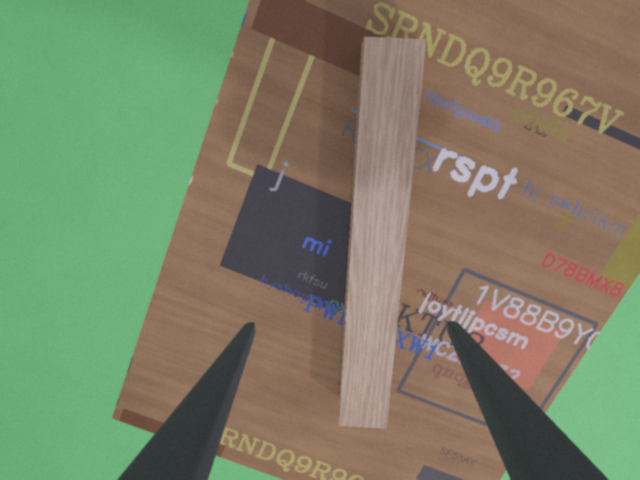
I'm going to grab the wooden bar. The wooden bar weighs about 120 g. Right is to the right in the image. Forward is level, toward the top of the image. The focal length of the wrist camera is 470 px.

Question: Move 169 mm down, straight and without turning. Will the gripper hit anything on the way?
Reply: Yes.

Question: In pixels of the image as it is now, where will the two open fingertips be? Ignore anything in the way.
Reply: [298, 205] and [390, 203]

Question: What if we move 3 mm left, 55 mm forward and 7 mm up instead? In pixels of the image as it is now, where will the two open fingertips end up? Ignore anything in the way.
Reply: [233, 152] and [460, 148]
